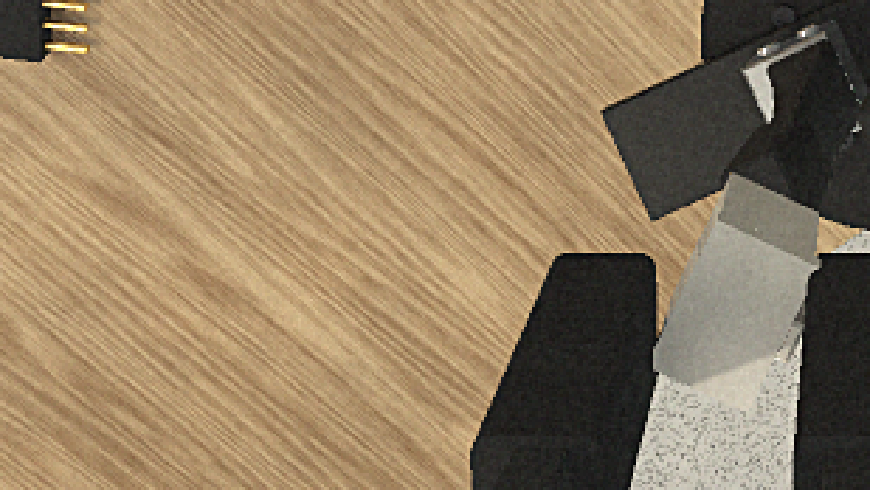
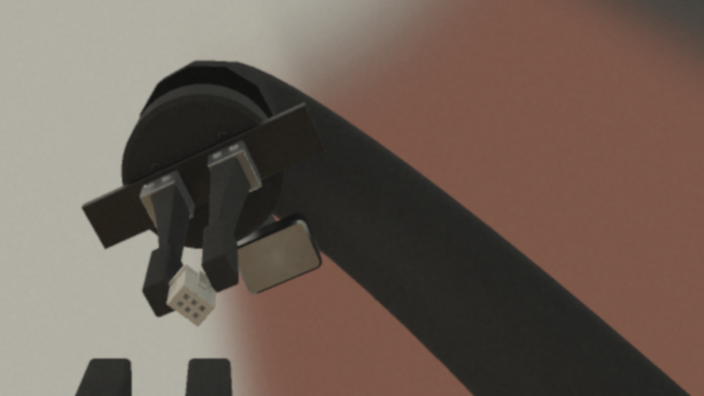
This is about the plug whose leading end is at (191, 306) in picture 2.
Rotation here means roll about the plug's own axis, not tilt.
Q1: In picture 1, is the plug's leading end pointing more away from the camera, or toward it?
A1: Away
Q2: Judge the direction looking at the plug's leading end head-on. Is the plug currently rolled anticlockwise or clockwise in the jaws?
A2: Anticlockwise
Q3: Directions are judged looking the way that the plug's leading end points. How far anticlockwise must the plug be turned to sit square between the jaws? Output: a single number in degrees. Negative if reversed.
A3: 26
